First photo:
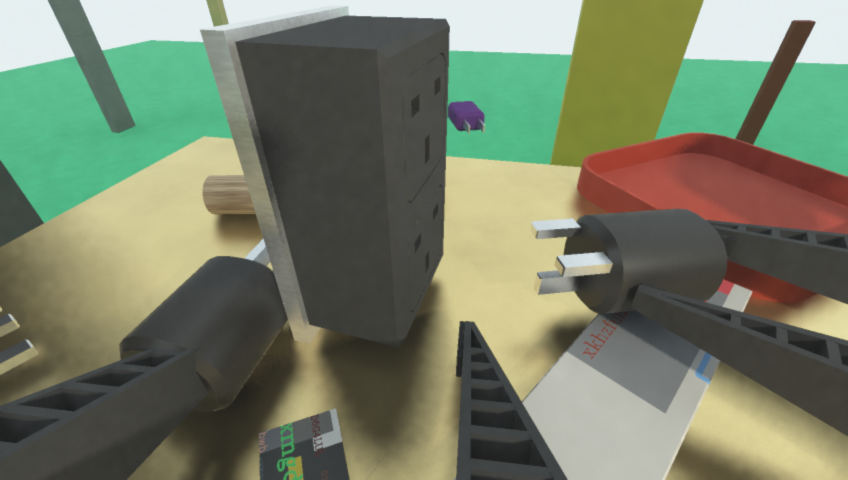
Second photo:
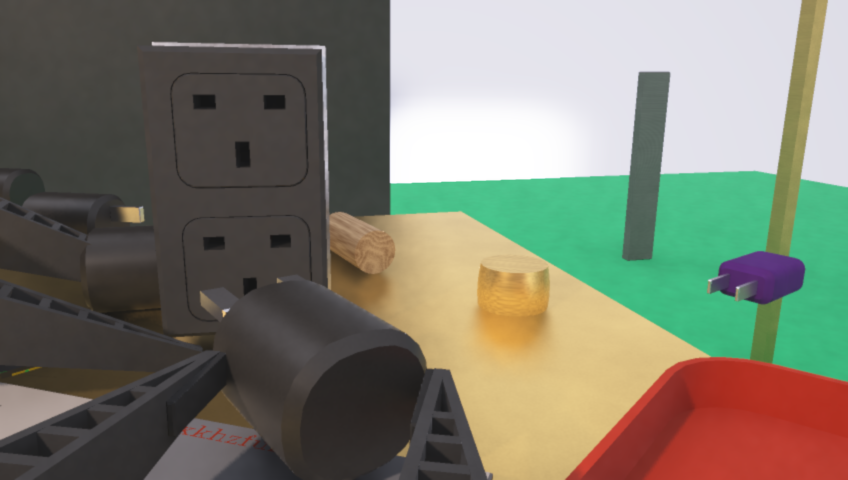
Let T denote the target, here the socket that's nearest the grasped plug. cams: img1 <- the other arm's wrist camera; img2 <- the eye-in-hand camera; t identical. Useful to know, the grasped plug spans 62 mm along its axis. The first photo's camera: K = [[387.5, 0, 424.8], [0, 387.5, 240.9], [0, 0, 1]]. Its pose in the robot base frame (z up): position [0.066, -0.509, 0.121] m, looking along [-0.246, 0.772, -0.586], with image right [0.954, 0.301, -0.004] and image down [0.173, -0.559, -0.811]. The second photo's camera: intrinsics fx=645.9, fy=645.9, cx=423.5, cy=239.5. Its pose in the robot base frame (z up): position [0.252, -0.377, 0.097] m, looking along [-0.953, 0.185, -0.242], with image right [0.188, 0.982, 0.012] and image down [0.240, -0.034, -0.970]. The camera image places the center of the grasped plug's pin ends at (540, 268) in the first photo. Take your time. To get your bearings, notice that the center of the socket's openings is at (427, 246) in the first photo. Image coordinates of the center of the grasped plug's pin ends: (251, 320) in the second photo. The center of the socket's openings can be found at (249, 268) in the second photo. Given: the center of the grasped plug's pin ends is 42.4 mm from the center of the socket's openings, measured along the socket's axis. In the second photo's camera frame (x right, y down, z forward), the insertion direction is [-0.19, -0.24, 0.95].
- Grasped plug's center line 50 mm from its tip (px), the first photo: (663, 257)
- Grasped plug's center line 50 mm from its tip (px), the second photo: (339, 390)
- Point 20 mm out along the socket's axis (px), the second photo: (244, 286)
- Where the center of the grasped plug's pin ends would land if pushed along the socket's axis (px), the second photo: (259, 276)
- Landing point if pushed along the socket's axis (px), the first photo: (429, 247)
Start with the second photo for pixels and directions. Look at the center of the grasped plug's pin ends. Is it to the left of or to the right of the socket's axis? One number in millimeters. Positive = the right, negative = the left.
3.9
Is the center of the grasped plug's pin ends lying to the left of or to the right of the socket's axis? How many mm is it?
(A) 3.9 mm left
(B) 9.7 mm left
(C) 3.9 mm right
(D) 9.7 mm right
C
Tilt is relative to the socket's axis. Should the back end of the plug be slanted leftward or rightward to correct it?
It should be slanted leftward.
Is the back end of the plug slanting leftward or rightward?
It slants rightward.
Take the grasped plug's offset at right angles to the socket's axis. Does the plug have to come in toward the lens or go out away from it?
in
